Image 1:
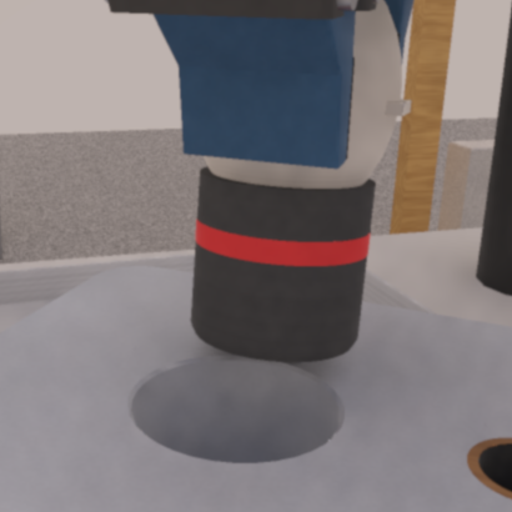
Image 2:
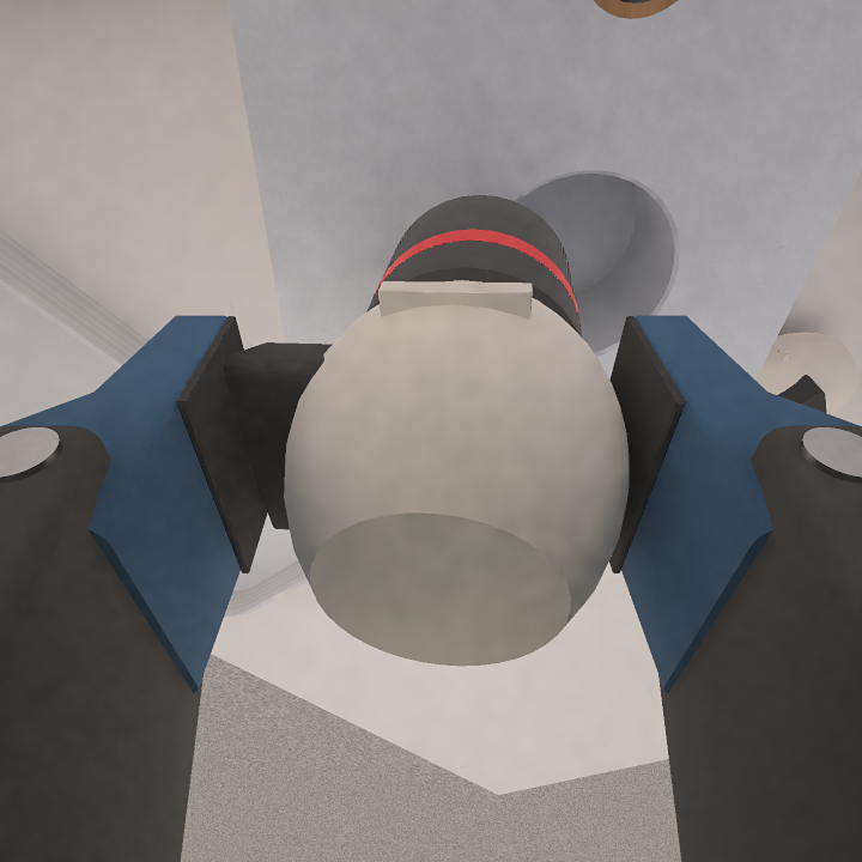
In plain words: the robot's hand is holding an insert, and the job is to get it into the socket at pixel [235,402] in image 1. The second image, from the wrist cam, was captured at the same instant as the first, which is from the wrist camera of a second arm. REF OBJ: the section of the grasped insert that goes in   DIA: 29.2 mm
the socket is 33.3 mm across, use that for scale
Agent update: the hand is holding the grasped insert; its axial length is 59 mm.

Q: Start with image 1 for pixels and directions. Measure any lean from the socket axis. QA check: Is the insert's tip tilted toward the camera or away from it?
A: The tip is tilted 5° toward the camera.
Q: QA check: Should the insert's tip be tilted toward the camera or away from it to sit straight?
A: The tip should be tilted 5° away from the camera.
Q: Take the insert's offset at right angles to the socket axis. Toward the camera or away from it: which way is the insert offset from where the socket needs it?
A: Away
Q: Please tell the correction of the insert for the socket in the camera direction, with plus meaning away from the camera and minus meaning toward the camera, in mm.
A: -15.9 mm
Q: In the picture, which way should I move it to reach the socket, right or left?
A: left
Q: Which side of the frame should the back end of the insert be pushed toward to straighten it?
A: Left
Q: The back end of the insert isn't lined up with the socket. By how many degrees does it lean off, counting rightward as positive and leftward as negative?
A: +2°
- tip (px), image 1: (273, 333)
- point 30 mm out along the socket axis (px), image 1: (242, 222)
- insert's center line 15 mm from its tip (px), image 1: (280, 250)
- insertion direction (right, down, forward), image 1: [-0.02, 0.94, 0.33]
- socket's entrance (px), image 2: (574, 277)
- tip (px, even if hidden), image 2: (478, 285)
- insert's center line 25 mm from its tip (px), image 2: (467, 367)
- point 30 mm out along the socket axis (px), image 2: (615, 375)
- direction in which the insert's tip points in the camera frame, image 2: [0.12, -0.63, 0.76]
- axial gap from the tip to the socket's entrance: 5.4 mm
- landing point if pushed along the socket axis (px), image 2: (477, 271)
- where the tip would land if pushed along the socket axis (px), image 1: (271, 360)
